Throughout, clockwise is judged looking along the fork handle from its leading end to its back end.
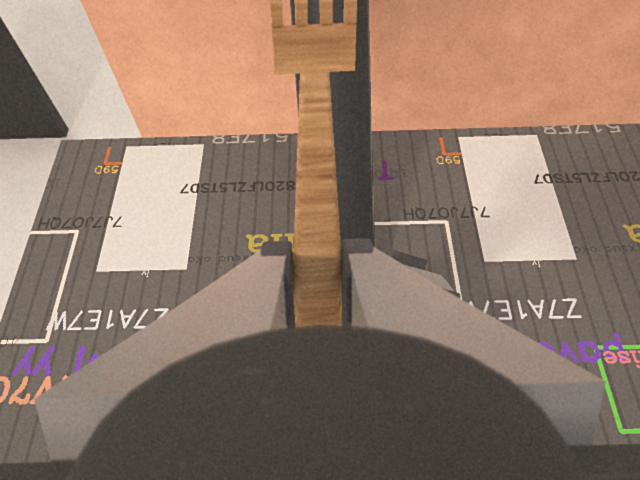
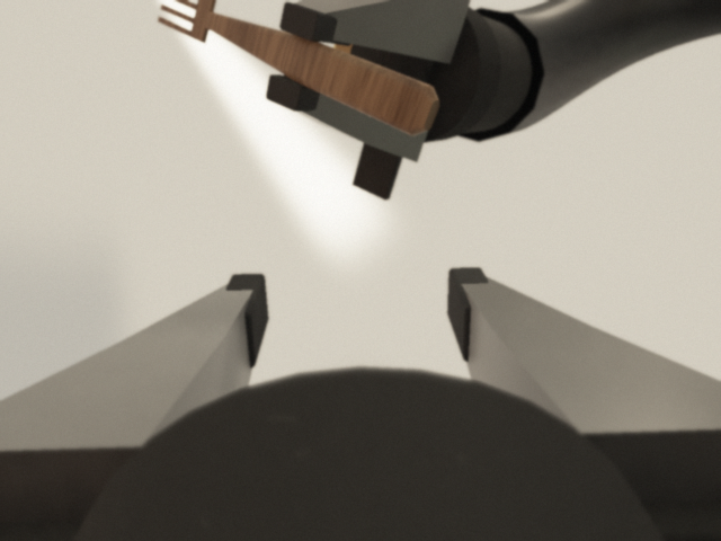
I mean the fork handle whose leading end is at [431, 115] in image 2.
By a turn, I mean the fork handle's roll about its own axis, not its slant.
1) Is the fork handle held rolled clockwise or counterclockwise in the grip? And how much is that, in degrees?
clockwise, 6 deg
